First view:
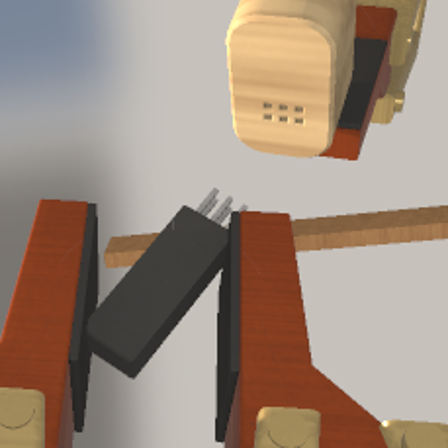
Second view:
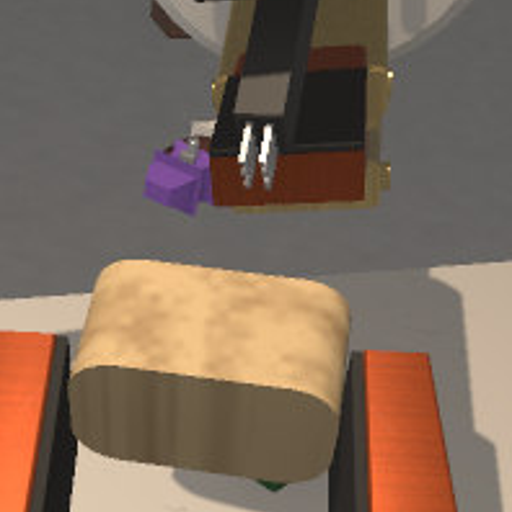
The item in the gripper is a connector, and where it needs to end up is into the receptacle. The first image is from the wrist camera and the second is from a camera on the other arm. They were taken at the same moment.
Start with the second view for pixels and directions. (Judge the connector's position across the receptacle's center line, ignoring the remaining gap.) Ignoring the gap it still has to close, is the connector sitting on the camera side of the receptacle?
Yes
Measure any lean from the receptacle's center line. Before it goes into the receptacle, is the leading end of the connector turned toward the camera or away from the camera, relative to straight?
away
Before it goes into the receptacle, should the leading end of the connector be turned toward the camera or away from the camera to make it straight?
toward
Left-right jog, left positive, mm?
-3.4 mm
